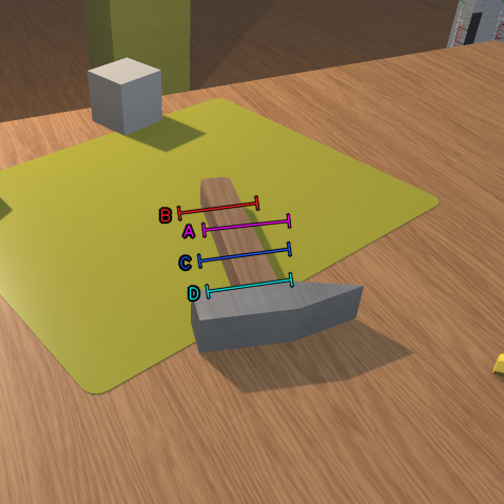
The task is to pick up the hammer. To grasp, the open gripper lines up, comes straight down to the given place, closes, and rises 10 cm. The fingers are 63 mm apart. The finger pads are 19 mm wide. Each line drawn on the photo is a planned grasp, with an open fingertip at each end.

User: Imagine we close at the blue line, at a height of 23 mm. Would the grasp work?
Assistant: No.
